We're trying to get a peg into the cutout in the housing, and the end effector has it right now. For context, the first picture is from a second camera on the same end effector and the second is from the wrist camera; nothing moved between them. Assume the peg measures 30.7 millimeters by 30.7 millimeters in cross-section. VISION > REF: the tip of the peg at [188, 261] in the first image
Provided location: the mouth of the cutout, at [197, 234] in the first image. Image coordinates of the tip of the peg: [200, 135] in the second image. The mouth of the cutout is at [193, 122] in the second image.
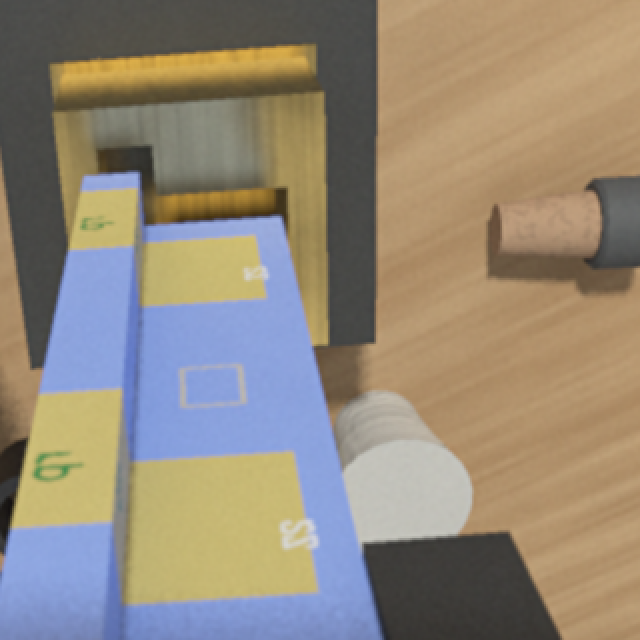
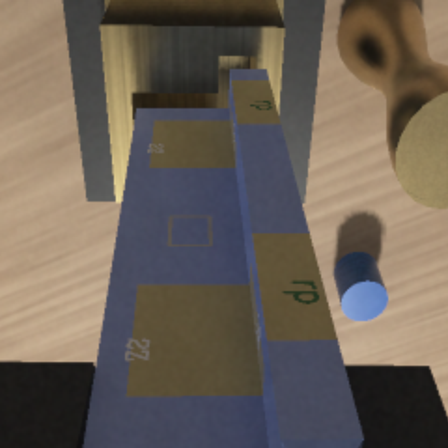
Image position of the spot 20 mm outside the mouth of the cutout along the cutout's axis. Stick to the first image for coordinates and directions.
[202, 274]
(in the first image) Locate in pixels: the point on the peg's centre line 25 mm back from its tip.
[190, 318]
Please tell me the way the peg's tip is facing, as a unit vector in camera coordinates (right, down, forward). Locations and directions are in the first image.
[-0.02, -0.51, 0.86]
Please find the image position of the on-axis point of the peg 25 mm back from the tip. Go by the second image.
[202, 176]
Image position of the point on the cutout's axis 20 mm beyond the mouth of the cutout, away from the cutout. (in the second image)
[192, 152]
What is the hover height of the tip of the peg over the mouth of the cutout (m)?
0.0110
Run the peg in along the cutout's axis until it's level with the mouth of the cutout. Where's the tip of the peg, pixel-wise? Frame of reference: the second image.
[201, 119]
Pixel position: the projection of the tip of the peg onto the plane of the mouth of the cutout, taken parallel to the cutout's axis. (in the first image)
[186, 239]
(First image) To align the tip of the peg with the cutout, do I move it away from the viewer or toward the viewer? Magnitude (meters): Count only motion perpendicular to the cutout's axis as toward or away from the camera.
0.0007 m toward
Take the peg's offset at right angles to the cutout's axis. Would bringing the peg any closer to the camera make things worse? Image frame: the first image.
No
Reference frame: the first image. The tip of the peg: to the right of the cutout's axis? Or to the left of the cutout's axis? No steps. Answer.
Left
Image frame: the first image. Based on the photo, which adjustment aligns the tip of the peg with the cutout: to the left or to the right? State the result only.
Right
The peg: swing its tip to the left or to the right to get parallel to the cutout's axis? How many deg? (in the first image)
1° left
